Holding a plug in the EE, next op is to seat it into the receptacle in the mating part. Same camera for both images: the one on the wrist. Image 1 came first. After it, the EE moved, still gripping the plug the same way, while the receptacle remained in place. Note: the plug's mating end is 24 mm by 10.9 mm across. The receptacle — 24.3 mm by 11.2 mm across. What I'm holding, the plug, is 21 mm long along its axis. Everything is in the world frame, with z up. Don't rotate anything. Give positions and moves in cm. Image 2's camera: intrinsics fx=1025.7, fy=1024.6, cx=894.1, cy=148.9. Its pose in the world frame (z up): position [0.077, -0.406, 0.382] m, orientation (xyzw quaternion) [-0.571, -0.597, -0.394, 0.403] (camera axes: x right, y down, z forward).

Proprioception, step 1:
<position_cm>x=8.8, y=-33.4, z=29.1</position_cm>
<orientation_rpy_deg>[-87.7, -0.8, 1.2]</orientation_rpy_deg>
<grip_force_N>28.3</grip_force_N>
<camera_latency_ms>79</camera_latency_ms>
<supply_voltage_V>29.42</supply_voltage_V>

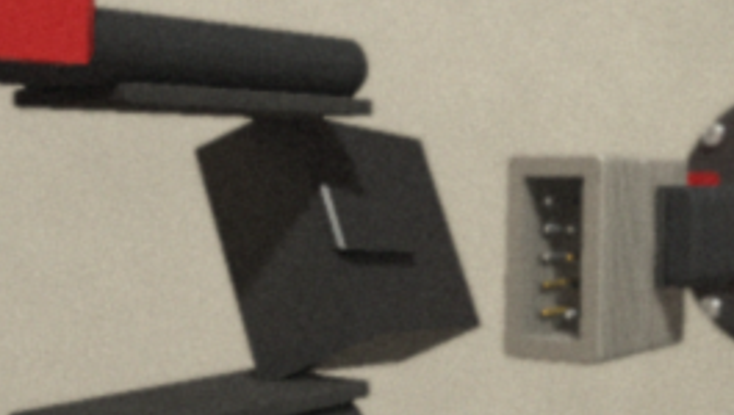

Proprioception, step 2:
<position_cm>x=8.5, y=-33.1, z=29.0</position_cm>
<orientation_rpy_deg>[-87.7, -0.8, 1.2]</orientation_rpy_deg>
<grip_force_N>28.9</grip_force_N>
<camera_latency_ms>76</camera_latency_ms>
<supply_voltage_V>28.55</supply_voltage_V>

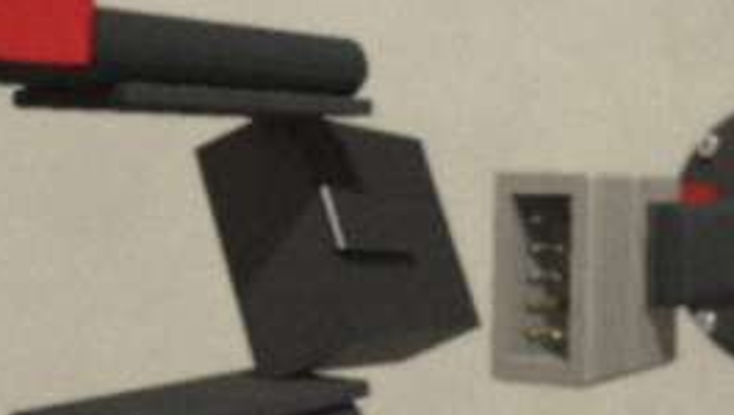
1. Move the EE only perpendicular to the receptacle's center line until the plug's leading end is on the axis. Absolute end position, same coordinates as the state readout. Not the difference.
x=9.1, y=-33.1, z=28.5
